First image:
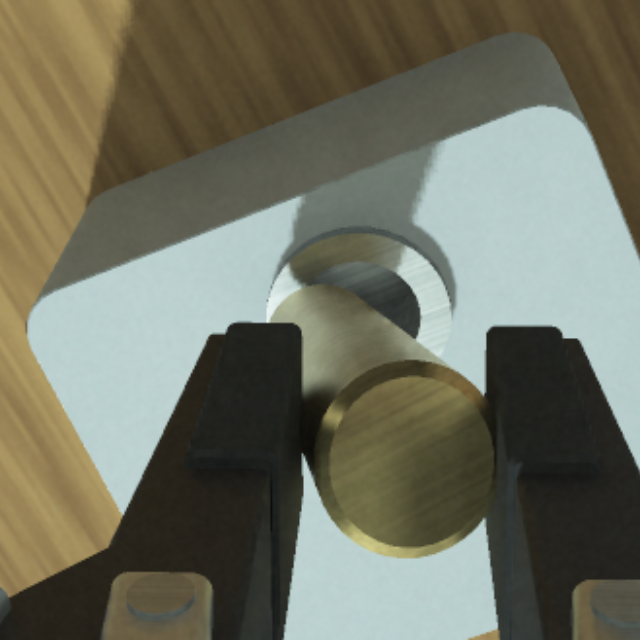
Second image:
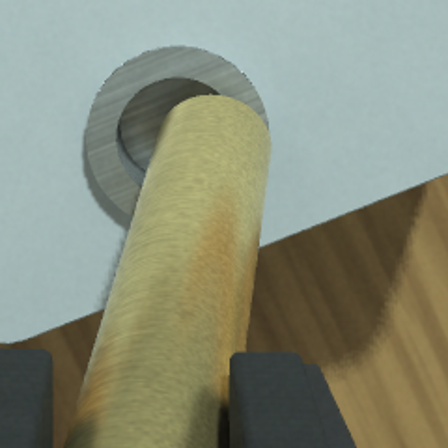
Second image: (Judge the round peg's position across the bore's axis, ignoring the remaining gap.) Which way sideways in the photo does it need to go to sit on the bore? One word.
left
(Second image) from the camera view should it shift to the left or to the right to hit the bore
to the left
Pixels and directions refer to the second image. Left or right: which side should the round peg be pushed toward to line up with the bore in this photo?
left
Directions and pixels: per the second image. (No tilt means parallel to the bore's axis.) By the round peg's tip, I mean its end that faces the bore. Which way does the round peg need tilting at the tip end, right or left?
Left
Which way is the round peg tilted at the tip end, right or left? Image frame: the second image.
Right
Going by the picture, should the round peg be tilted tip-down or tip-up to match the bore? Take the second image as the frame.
tip-down
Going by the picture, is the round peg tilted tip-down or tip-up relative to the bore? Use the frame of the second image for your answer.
tip-up
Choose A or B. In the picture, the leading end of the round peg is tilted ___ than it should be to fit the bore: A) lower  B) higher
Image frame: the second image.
B
